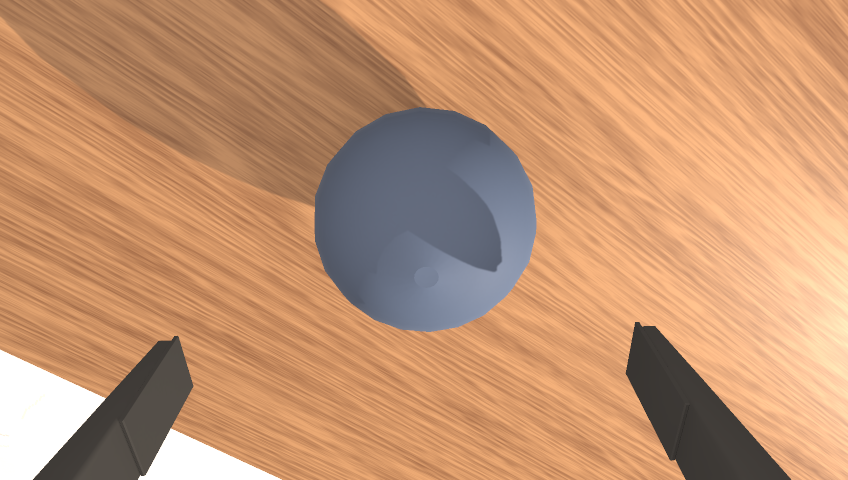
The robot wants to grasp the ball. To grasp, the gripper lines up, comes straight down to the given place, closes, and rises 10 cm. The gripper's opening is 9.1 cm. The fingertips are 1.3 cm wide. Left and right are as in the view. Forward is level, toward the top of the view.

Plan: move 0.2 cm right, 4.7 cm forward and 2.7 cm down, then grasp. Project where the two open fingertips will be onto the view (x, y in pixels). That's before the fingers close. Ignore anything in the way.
(198, 102) and (632, 88)

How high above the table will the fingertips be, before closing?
3.8 cm

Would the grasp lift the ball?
No.

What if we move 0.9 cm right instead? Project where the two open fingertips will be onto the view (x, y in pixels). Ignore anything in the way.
(229, 361) and (672, 347)

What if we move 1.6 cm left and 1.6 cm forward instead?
(84, 297) and (559, 282)

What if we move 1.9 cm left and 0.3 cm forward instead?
(91, 350) and (540, 337)

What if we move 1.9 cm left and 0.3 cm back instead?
(95, 371) and (533, 358)
